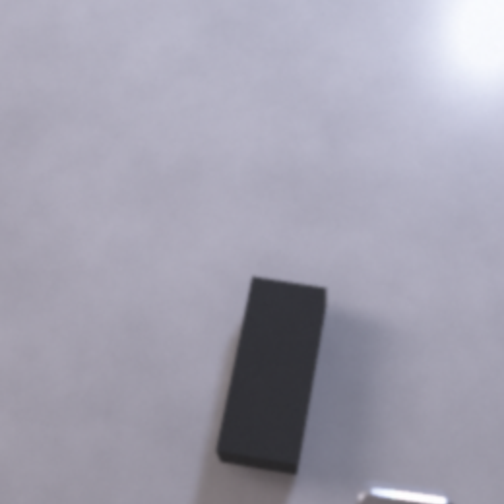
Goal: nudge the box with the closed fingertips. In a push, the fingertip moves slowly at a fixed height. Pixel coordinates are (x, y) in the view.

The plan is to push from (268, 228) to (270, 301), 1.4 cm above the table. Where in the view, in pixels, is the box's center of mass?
(274, 374)

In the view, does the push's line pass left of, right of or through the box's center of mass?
Through it

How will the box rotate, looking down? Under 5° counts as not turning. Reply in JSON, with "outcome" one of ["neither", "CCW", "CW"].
{"outcome": "neither"}
